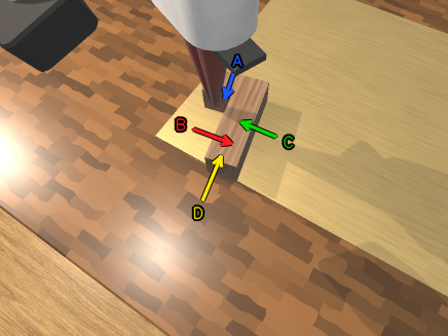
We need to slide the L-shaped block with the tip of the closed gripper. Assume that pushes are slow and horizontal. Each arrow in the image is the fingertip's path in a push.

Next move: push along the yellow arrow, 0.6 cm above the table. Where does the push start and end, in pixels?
From (202, 199) to (220, 156)

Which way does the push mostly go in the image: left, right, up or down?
up

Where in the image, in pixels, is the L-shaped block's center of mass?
(234, 117)

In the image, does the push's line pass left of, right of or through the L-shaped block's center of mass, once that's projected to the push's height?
Through it

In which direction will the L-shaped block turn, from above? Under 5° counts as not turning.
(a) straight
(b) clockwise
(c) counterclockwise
a
